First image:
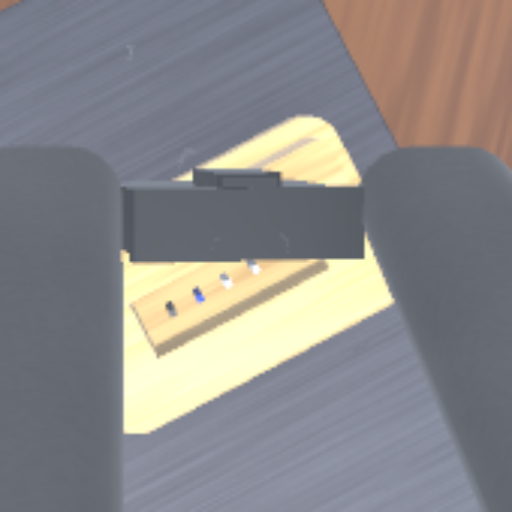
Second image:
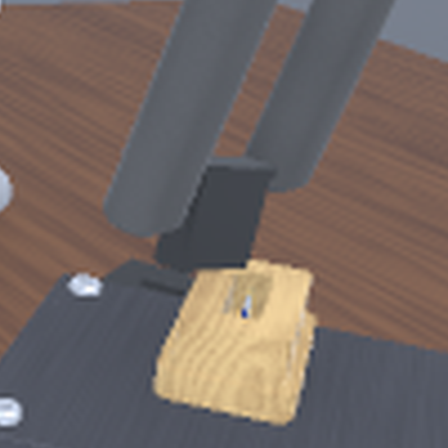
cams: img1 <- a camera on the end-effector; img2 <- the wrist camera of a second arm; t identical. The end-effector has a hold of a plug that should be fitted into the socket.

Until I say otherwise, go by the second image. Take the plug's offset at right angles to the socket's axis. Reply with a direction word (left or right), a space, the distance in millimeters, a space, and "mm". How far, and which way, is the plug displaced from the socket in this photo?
left 7.8 mm
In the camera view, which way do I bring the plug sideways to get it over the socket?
To the right
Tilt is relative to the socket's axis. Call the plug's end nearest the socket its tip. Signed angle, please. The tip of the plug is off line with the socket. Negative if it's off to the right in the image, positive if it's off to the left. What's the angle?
4.8°
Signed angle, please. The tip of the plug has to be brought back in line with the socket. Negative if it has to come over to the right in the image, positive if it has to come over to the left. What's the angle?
-4.8°
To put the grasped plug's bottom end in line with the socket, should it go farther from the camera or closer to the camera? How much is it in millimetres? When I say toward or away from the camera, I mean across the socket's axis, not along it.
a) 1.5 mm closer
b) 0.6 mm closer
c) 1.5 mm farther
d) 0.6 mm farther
a
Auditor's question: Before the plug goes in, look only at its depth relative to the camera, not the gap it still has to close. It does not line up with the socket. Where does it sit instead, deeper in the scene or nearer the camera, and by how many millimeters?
Deeper in the scene, 1.5 mm
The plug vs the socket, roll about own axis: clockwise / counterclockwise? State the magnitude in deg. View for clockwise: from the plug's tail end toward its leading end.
27.7 degrees clockwise
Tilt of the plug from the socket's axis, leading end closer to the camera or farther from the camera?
closer
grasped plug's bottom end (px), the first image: [200, 210]
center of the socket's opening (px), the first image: [229, 286]
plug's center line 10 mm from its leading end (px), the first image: [229, 218]
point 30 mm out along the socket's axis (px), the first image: [264, 341]
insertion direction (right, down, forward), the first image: [-0.01, -0.01, 1.00]
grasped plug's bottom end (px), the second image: [200, 265]
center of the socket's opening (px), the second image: [248, 294]
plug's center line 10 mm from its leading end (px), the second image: [216, 203]
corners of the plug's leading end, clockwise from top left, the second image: [152, 262], [219, 257], [247, 268], [181, 273]
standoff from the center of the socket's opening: 2.7 mm
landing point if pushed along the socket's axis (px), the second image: [198, 281]
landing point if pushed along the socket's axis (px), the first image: [198, 207]
